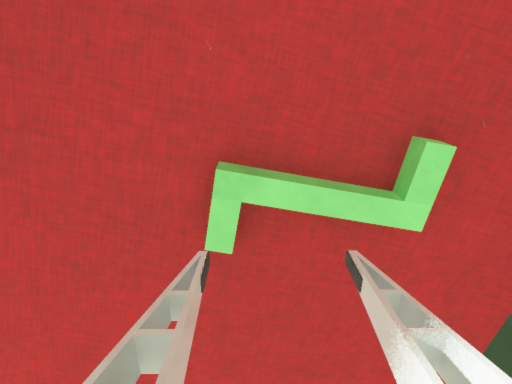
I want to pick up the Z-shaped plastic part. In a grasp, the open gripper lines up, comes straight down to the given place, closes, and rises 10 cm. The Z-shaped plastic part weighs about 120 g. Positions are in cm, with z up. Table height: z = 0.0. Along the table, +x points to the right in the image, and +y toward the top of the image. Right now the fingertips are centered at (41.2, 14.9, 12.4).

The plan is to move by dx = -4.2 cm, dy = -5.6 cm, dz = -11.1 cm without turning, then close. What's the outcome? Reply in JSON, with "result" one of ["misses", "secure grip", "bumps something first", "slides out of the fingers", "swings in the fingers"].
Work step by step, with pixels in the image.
Open fingertips: (180, 241) and (251, 241)
Their height above the table: 1.3 cm
Way in: clear.
The fingers overlap it by 0.8 cm from their tips.
Width at the pads: 2.3 cm
Once gripped, the pads press on it about 5° from head-on.
Weight: about 120 g
Center of mass: (320, 196), 9.1 cm horizontally from the middle of where it's gripped
The pads can hold that.
Answer: {"result": "secure grip"}
